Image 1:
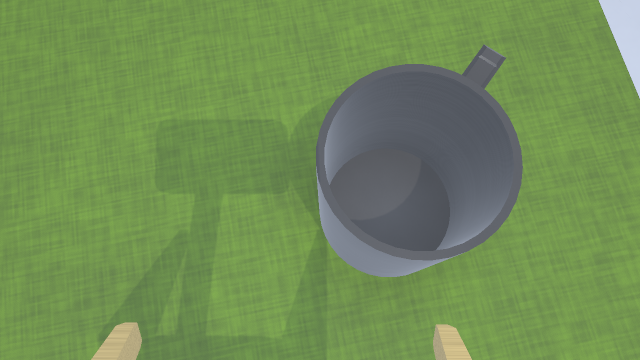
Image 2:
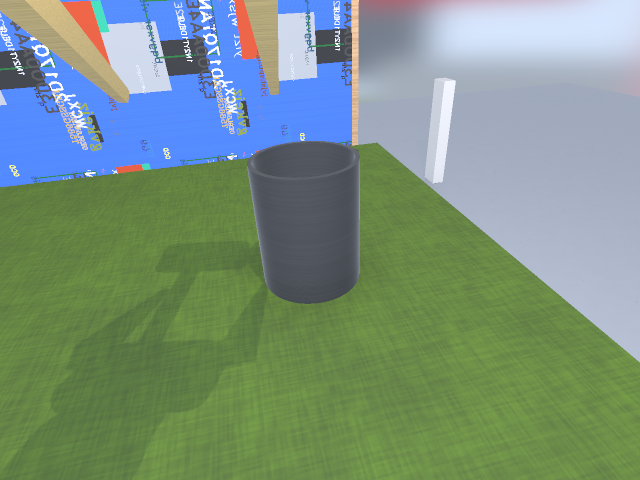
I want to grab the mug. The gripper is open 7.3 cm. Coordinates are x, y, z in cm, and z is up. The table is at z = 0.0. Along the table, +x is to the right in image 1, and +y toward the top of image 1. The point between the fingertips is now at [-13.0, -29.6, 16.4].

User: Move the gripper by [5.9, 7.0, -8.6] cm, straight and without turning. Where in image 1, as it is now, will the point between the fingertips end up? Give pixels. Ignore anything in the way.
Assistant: [431, 163]

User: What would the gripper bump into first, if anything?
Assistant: The mug

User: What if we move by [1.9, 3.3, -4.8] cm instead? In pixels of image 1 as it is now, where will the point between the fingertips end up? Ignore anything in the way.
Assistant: [351, 229]

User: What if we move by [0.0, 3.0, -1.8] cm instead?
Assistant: [293, 223]
